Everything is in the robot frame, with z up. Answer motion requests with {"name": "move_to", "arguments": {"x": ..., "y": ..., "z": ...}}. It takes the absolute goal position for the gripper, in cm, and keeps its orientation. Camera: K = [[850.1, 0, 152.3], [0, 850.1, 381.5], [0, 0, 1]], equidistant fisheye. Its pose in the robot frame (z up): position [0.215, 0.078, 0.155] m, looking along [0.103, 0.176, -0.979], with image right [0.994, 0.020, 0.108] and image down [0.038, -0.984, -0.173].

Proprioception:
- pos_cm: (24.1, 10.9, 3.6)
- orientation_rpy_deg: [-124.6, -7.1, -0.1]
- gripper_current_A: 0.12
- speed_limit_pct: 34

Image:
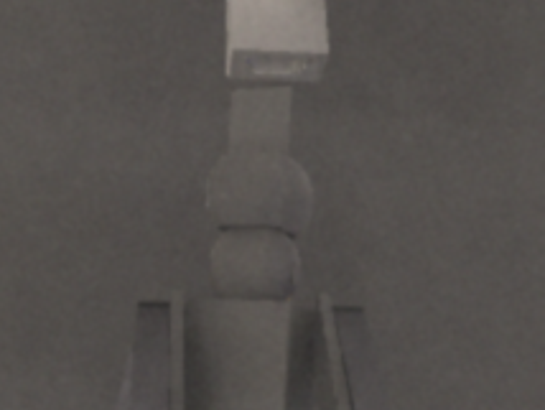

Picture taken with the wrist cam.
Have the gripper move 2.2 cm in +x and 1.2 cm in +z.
{"name": "move_to", "arguments": {"x": 26.3, "y": 10.9, "z": 4.8}}
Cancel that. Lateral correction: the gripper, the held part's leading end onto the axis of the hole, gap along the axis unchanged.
{"name": "move_to", "arguments": {"x": 24.3, "y": 10.9, "z": 3.3}}
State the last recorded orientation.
[-124.6, -7.1, -0.1]
